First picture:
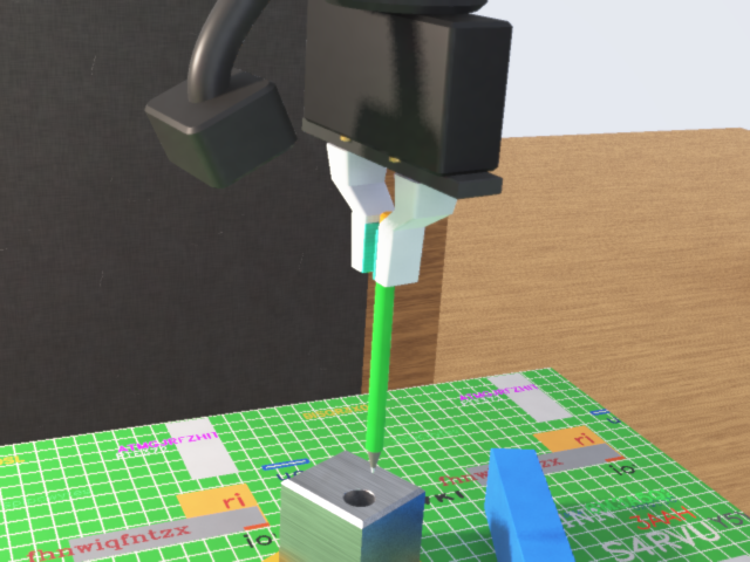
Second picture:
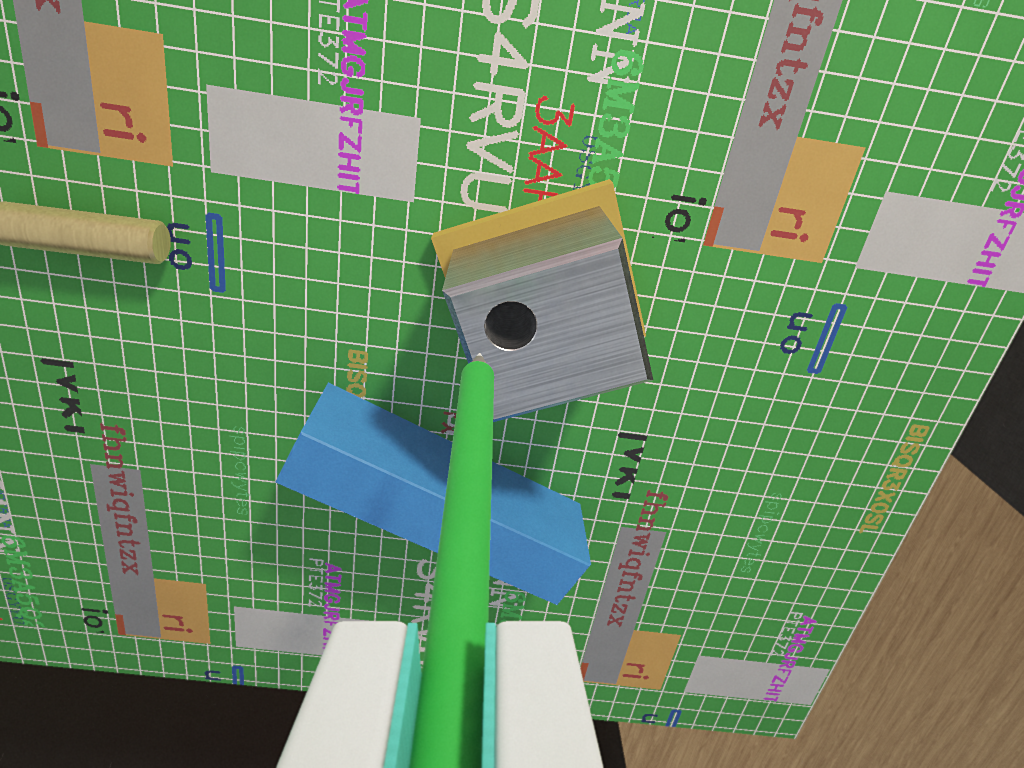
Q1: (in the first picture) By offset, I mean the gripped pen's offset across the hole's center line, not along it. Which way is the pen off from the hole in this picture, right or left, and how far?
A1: Right, 5 mm
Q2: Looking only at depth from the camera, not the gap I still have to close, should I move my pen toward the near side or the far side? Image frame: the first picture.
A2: Toward the far side.
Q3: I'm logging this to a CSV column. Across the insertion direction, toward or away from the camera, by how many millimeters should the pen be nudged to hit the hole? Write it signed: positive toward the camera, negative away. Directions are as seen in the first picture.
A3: -6
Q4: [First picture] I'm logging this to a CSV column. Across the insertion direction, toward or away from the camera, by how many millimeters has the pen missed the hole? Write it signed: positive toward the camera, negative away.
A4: 6
